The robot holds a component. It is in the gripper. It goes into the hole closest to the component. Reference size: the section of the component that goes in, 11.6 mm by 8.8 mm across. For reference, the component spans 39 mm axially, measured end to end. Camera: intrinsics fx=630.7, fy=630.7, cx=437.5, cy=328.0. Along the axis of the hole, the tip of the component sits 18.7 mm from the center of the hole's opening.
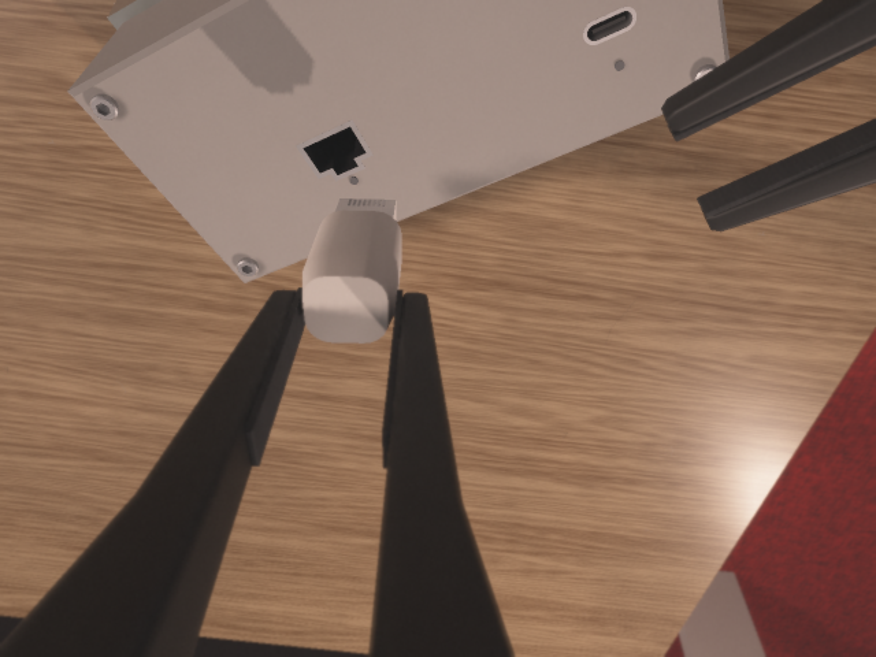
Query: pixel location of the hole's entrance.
[334, 150]
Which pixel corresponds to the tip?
[368, 213]
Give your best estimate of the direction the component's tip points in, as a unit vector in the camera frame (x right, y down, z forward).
[0.00, -0.55, 0.84]
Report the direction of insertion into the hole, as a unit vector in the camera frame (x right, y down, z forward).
[-0.04, -0.72, 0.70]
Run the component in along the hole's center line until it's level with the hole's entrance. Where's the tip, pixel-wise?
[371, 165]
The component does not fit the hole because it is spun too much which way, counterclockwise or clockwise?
clockwise
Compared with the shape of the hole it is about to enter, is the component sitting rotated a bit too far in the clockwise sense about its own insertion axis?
Yes
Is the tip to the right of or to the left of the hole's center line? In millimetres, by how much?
8.6 mm right
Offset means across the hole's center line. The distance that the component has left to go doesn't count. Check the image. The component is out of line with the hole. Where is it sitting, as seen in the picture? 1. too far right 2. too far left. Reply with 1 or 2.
1
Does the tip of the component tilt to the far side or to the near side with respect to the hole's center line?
far side
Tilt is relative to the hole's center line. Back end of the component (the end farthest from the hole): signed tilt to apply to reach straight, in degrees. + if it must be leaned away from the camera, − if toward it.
12°
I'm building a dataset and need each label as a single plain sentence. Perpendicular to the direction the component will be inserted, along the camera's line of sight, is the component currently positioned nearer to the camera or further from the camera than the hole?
It is positioned further from the camera.
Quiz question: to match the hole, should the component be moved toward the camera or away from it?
Toward it
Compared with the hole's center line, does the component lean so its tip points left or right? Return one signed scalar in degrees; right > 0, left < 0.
4
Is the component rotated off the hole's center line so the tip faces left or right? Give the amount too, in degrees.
4° right
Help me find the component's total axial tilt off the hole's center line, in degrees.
13
